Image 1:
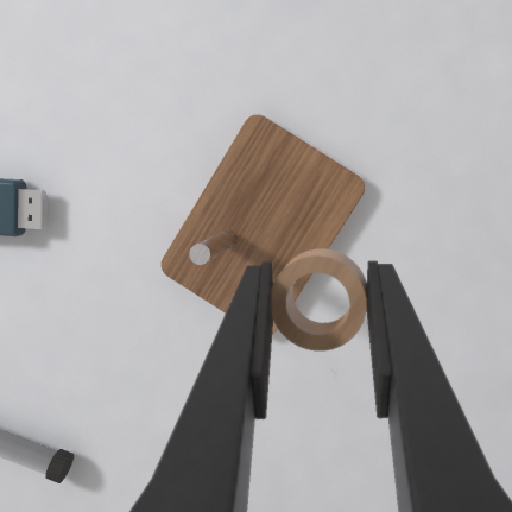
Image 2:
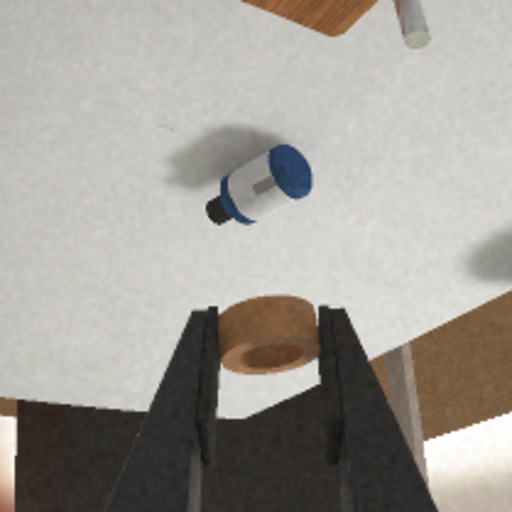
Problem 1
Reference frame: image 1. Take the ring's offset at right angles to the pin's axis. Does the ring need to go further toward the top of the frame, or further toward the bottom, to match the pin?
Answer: Further toward the bottom
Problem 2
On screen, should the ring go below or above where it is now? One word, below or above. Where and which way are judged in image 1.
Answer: below
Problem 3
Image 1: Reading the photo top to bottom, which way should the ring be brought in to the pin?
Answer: Toward the bottom
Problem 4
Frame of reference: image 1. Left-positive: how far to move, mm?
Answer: 39 mm
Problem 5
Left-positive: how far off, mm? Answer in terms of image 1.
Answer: -39 mm
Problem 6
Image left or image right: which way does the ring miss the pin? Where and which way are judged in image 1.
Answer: Image right
